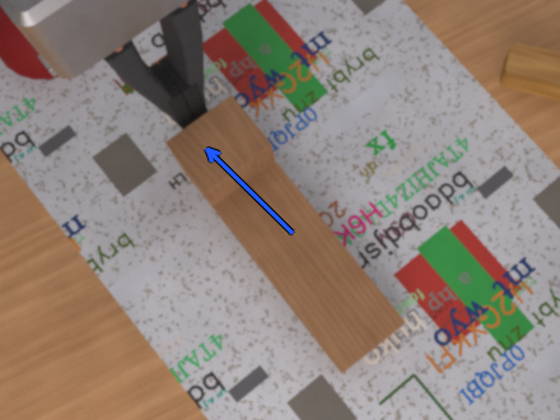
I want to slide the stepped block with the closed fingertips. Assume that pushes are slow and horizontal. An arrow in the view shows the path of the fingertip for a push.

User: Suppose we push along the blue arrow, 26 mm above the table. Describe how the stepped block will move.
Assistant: It slides along with almost no turn.
